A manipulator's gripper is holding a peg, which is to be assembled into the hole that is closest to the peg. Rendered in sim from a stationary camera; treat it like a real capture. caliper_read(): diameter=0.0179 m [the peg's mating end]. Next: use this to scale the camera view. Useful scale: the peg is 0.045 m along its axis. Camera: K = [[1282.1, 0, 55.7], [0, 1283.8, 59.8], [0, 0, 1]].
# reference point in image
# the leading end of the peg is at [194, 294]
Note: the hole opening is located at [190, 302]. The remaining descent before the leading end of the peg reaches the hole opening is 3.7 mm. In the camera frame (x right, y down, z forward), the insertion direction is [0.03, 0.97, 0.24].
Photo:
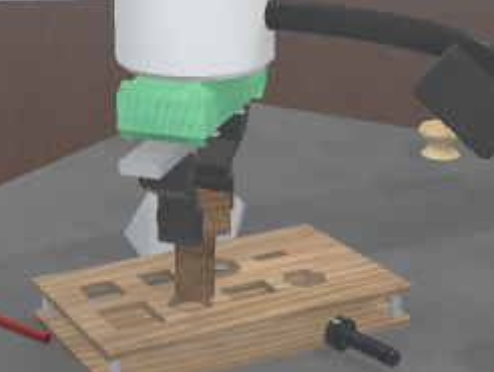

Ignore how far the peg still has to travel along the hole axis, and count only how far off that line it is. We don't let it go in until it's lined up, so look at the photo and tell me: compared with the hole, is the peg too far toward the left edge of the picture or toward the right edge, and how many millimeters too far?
Toward the right edge, 2 mm
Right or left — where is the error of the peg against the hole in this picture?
Right
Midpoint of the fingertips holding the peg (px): [196, 224]
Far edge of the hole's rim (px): [190, 294]
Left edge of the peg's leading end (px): [174, 293]
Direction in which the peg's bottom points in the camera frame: [0.00, 0.99, 0.16]
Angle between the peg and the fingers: 6 deg
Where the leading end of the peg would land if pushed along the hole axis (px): [194, 301]
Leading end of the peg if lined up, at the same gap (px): [190, 295]
